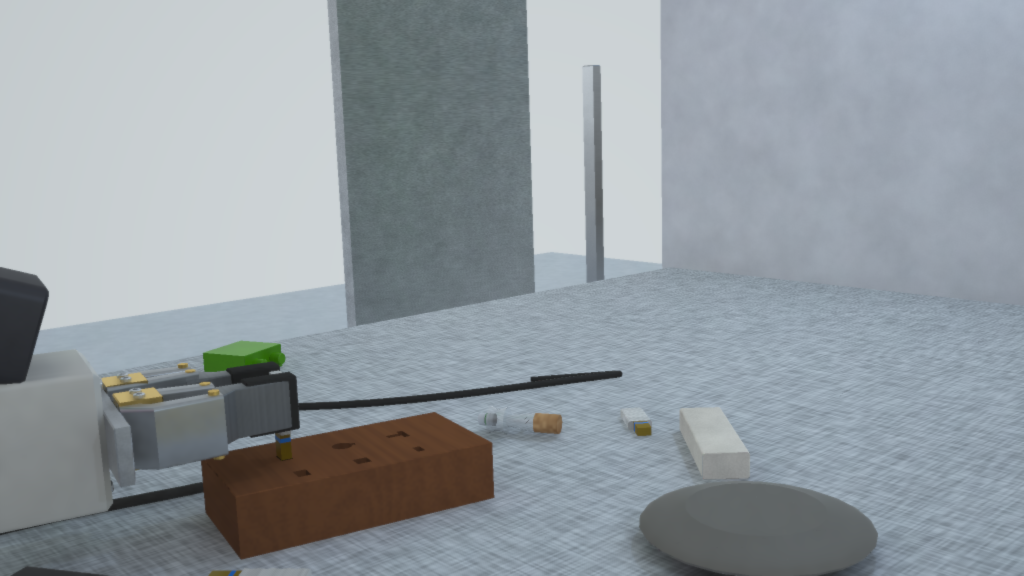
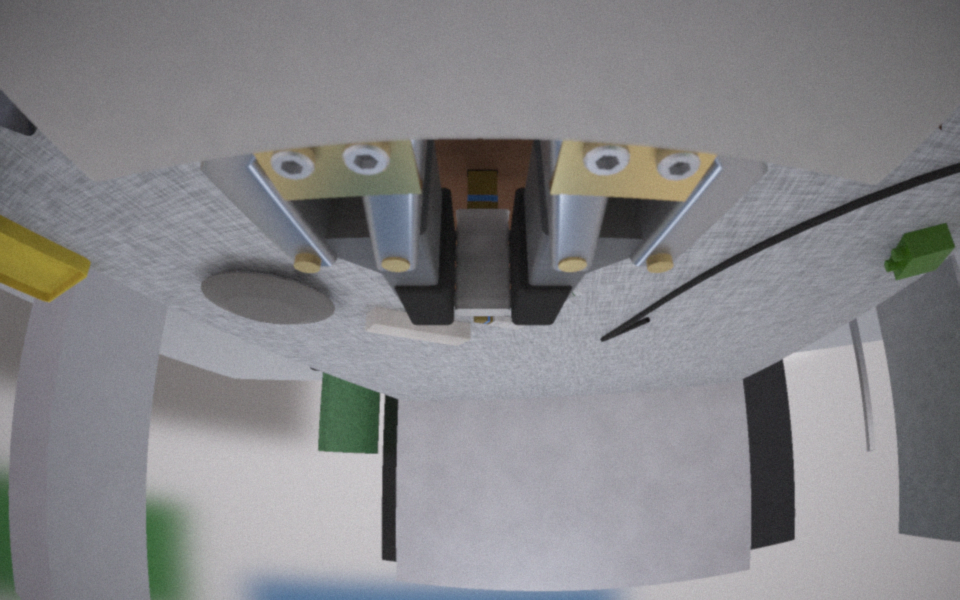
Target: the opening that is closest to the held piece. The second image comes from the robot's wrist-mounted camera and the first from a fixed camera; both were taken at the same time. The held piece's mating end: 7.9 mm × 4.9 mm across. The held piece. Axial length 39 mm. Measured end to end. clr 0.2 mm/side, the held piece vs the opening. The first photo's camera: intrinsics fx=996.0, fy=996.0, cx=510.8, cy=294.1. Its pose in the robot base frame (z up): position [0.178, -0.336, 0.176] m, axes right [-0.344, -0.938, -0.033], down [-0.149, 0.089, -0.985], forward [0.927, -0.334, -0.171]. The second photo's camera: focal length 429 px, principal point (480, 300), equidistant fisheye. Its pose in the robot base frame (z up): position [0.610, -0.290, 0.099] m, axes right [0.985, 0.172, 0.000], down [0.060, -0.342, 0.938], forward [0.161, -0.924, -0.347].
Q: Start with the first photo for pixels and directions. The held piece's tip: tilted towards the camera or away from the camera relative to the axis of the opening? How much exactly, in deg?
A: 0°
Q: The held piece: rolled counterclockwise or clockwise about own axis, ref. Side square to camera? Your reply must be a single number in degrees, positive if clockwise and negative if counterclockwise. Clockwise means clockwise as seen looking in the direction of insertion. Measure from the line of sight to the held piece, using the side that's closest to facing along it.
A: -16
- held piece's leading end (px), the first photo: (284, 457)
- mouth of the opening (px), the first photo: (284, 457)
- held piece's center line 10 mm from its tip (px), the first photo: (282, 436)
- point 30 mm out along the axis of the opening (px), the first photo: (279, 394)
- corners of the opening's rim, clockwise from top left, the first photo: (275, 456), (287, 453), (292, 458), (281, 461)
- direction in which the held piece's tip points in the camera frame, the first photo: [0.03, 0.98, 0.17]
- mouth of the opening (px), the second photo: (482, 175)
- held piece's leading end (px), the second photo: (482, 175)
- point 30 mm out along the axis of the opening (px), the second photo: (482, 275)
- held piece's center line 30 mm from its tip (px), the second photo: (482, 276)
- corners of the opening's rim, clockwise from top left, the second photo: (466, 169), (498, 169), (497, 181), (467, 181)
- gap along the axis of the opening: 0 mm
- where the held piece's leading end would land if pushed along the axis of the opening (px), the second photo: (482, 175)
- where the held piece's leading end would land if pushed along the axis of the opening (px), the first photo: (284, 457)
